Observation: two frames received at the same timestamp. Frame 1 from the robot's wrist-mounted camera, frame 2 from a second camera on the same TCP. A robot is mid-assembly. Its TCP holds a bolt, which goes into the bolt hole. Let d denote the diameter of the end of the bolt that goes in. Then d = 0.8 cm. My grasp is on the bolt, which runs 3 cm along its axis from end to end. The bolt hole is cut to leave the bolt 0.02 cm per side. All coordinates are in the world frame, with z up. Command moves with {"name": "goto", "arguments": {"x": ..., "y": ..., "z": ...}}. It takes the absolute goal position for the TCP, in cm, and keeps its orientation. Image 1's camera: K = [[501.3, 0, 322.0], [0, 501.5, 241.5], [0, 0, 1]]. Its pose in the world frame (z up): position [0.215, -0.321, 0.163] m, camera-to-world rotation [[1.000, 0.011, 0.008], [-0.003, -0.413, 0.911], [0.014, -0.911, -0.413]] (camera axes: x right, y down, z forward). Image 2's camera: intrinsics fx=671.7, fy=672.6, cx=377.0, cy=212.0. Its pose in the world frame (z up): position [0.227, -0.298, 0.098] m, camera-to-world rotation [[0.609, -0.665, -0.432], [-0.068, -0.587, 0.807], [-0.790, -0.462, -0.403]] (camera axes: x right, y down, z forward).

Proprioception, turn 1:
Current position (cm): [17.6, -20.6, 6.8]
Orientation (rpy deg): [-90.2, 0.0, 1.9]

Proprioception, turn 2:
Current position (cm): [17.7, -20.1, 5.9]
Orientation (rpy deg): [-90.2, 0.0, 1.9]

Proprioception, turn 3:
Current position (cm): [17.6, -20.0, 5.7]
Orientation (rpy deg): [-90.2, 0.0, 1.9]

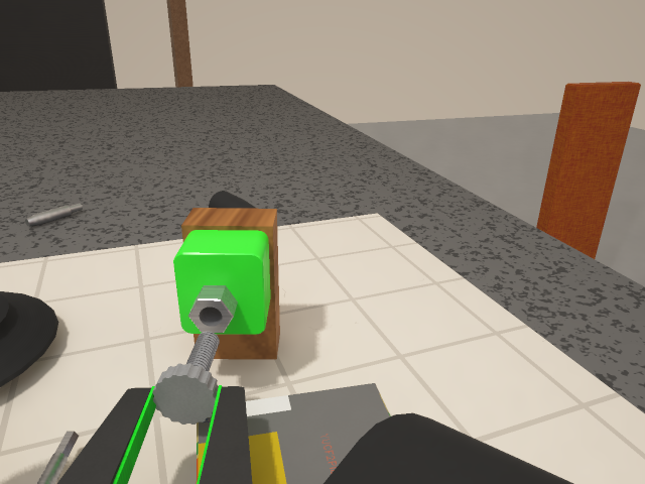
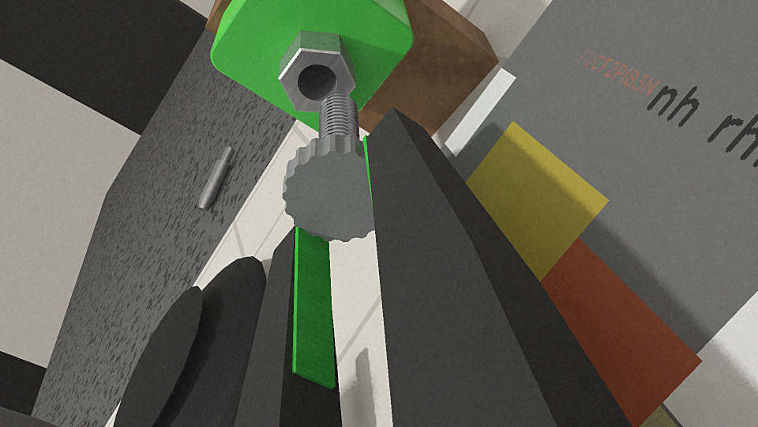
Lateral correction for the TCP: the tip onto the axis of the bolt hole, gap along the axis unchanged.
{"name": "goto", "arguments": {"x": 17.6, "y": -20.0, "z": 6.2}}
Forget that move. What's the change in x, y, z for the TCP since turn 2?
[-0.1, 0.1, -0.2]
